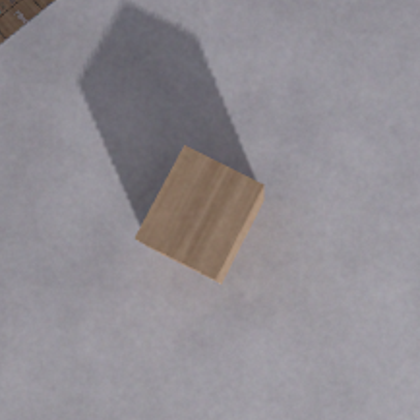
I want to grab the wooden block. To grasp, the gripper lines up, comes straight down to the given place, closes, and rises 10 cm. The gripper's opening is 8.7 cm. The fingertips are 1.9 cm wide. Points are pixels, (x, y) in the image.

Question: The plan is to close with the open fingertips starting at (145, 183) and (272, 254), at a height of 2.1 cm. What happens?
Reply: It's held firmly, and lifts cleanly.
